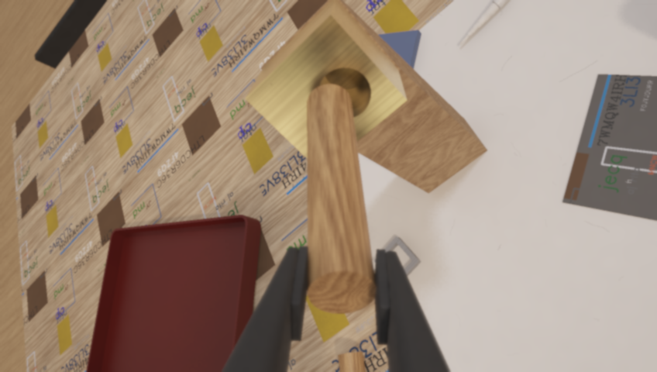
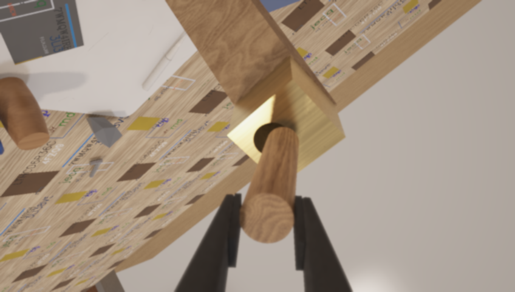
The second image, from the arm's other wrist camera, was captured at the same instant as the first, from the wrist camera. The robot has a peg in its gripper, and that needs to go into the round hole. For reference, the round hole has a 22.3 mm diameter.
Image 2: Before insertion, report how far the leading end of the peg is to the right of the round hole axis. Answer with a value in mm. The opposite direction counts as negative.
6.2
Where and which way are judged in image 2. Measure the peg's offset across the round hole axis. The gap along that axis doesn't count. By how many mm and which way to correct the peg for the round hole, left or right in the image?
6.2 mm left
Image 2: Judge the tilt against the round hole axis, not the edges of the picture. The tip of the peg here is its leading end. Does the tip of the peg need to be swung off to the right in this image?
No.
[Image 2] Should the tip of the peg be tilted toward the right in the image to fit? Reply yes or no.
no
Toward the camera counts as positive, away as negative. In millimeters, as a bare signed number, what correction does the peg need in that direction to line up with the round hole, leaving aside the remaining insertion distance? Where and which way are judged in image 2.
-1.8
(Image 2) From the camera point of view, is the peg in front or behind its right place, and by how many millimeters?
In front, 1.8 mm
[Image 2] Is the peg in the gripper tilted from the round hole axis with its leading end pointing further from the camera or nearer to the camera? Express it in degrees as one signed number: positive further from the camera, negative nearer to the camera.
12
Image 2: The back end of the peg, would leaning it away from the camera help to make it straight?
Yes
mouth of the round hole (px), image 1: [344, 94]
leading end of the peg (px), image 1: [329, 104]
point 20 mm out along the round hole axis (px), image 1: [343, 110]
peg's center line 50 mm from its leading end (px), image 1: [334, 183]
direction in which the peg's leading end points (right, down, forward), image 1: [-0.03, -0.65, 0.76]
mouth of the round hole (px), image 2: [272, 139]
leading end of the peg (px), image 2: [282, 142]
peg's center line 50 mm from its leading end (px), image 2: [276, 172]
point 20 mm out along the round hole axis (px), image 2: [271, 156]
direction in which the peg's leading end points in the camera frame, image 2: [0.13, -0.28, 0.95]
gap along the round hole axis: 7.2 mm
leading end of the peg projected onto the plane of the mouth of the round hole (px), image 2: [282, 137]
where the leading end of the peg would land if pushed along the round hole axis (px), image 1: [329, 98]
